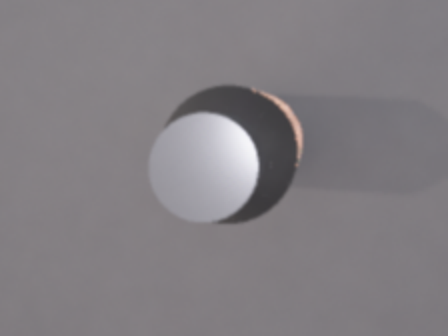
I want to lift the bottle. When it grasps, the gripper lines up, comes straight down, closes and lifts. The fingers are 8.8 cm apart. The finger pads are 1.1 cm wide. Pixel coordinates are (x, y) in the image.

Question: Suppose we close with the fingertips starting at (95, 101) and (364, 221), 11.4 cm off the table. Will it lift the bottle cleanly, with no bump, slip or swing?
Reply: Yes.
